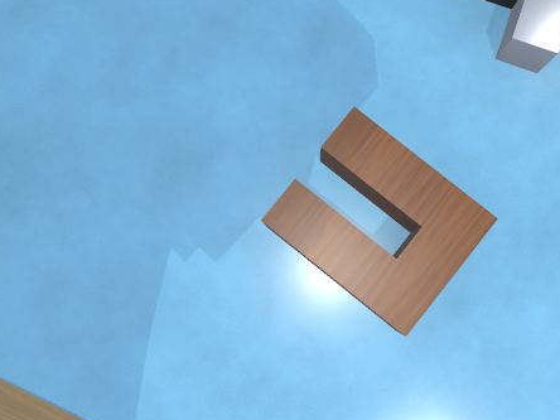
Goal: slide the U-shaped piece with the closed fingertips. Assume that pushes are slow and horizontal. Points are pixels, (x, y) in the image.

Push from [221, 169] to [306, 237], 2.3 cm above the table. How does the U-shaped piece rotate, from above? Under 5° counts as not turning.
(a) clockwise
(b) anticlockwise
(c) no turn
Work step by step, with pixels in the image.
In the image, it goes mostly right.
The center of mass is at [380, 226].
The push's line passes below the center of mass.
Pushing right, below the center of mass, turns it counterclockwise.
Answer: b
